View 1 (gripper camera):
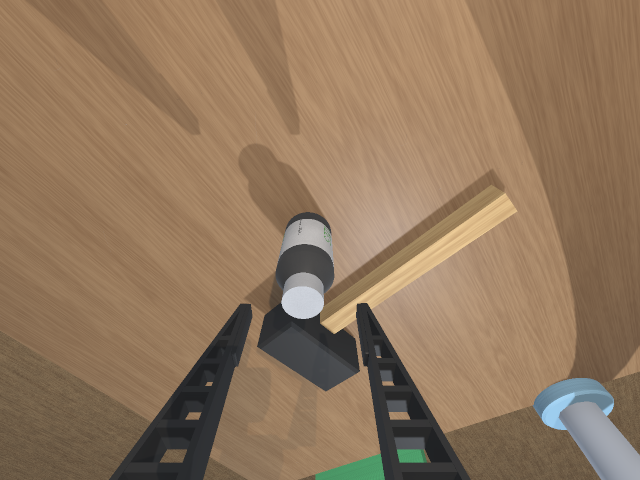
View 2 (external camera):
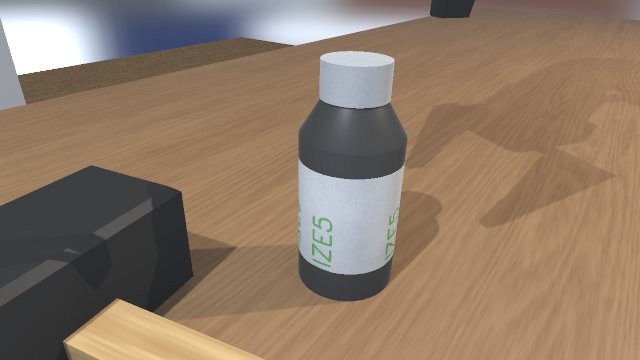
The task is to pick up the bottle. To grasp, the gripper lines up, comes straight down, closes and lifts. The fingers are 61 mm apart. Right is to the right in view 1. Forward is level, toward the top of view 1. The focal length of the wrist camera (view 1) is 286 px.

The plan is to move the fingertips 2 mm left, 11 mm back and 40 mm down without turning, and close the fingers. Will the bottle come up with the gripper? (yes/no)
yes

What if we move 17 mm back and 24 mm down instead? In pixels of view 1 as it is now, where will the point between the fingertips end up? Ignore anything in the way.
(306, 303)
